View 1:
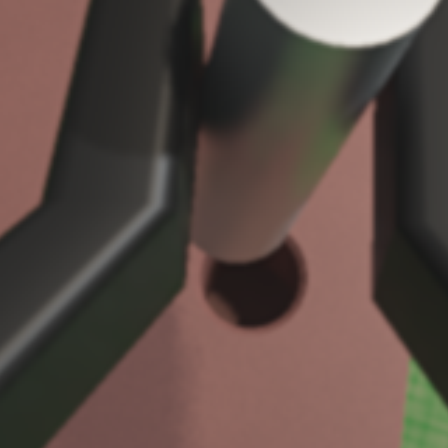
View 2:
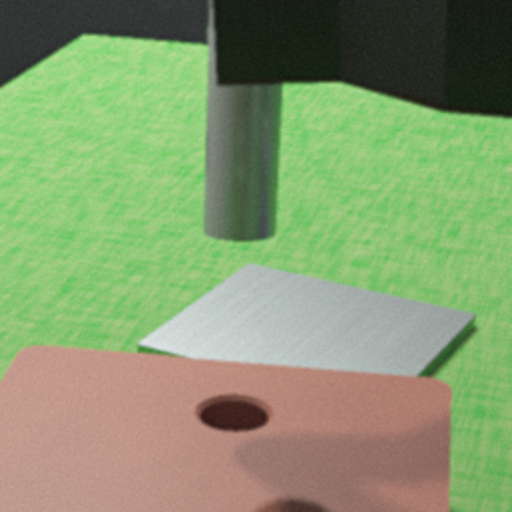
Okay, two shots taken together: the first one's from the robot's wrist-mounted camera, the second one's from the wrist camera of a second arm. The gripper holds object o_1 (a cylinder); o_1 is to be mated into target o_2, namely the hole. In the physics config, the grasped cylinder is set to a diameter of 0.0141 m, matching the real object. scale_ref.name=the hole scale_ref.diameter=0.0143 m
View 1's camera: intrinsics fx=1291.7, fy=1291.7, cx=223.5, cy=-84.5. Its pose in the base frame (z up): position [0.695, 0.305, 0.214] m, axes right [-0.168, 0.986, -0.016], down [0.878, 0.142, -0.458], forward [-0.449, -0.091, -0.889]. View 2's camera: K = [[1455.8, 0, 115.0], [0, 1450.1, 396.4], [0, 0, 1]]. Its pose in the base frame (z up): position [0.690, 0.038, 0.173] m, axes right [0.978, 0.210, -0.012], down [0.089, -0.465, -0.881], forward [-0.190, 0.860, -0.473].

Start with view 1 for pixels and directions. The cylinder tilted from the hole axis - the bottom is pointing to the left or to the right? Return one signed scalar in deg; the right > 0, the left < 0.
-7
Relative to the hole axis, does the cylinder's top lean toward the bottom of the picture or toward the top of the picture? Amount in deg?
Down, 1°
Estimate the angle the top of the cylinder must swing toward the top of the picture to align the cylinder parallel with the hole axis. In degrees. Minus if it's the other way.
1
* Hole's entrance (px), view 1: [250, 275]
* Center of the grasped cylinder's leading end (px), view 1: [235, 199]
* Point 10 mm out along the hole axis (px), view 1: [250, 259]
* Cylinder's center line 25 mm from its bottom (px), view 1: [263, 135]
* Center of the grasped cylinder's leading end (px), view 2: [239, 232]
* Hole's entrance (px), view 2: [234, 412]
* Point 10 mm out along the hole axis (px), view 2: [235, 369]
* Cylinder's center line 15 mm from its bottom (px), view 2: [242, 154]
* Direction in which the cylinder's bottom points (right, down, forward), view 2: [-0.01, 0.93, 0.37]
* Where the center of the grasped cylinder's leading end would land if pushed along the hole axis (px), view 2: [233, 416]
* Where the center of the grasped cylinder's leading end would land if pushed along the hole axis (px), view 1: [237, 274]
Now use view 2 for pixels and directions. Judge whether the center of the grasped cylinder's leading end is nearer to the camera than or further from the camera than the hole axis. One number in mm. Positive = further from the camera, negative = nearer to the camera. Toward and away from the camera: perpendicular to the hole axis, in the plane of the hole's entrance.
-1.8
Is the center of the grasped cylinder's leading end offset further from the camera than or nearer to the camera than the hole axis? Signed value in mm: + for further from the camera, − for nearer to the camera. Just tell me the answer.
-1.8
